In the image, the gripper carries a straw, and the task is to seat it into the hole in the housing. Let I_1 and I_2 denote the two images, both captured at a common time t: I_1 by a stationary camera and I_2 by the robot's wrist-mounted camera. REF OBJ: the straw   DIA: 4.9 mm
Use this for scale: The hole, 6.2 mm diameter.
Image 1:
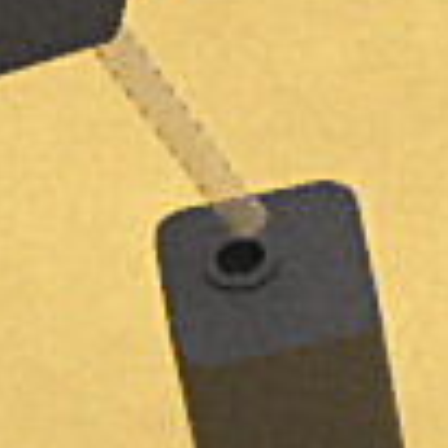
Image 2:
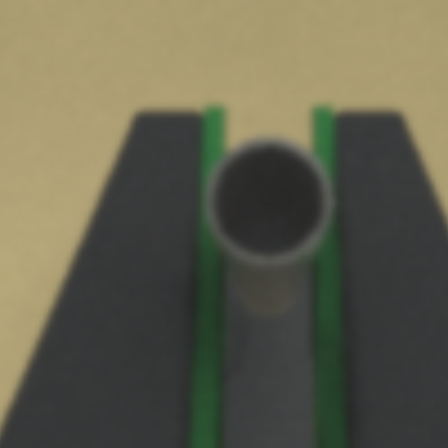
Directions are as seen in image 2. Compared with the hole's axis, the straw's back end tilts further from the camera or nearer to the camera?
Nearer
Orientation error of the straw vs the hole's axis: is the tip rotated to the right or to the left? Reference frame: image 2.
Right
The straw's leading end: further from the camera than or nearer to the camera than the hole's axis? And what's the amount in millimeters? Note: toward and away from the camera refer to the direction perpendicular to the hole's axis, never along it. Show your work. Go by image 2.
Image 2: tip at [268, 285], hole at [189, 330]
Image 1: tip at [249, 223], hole at [240, 256]
Let g be the gap along the axis, d the offset away from image 2's camera, and s the offset to the right in image 2
s ≈ 4.9 mm
In image 2 it looks 5.3 mm out along the axis: 0.33 g + 0.94 d - 0.04 s = 5.3
In image 1 it looks 3.8 mm out along the axis: 0.68 g - 0.02 d - 0.73 s = 3.8
Solving: g = 10.9 mm, d = 2.0 mm
=> Further, 2.0 mm
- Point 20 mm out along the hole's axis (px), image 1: [218, 147]
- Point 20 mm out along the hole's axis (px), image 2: [216, 247]
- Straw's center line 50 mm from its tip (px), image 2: [268, 249]
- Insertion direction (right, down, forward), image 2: [-0.14, 0.45, 0.88]
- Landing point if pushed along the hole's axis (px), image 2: [251, 329]
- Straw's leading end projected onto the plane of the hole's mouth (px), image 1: [261, 282]
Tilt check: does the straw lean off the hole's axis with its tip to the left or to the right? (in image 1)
Right
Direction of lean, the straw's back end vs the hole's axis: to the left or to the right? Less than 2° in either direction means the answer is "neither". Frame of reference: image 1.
Left
